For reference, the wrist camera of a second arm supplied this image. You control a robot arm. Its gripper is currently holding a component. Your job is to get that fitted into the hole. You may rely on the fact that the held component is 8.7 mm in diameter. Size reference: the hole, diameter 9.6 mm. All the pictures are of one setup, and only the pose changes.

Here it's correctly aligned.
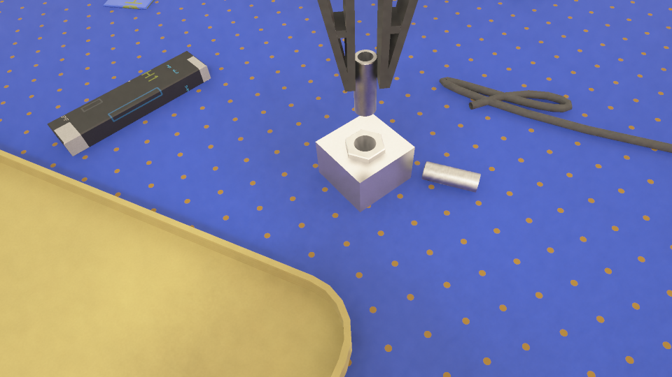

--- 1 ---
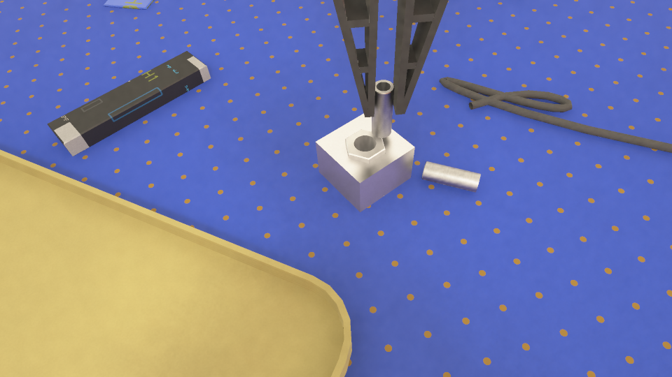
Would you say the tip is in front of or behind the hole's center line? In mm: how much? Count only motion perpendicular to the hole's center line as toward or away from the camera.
7.0 mm behind
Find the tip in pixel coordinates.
(381, 131)
